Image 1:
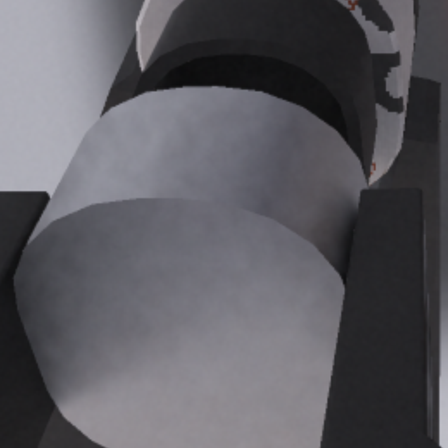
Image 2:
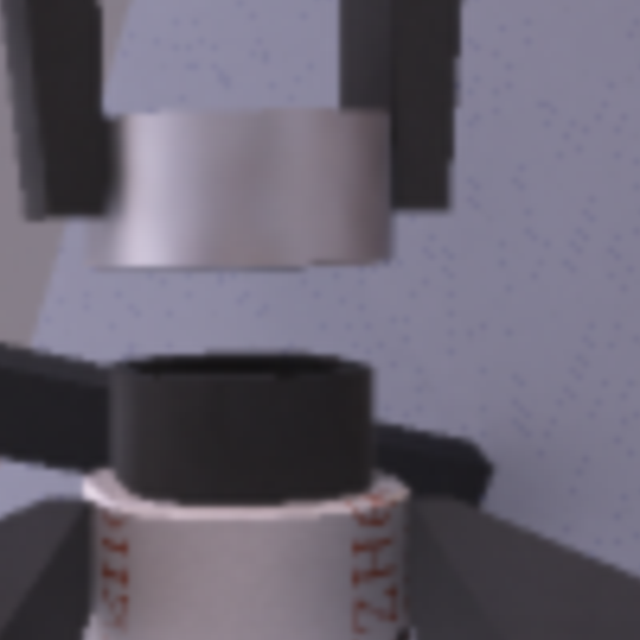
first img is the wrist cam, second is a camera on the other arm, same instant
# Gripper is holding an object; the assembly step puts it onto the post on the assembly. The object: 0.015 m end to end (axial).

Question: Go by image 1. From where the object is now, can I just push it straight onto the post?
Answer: Yes. It's lined up and straight, so push it straight on.
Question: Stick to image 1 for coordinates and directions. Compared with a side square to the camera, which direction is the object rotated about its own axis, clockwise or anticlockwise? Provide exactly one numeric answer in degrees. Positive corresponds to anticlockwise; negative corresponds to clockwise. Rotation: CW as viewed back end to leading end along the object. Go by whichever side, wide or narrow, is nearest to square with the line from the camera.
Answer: 20
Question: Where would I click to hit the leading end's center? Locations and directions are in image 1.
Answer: (231, 228)
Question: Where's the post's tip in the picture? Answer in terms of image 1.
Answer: (252, 159)
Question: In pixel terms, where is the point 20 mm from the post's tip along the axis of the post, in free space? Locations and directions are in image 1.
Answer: (211, 296)
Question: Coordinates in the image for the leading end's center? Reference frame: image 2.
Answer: (235, 263)
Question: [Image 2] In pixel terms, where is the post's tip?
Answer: (237, 364)
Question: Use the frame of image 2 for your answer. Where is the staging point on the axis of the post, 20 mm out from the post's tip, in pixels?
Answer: (233, 180)
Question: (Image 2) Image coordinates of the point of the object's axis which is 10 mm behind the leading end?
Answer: (233, 171)
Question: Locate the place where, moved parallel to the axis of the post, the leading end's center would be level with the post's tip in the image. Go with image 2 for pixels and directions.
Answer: (237, 364)
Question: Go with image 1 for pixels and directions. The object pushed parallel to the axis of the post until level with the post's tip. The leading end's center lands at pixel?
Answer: (252, 159)
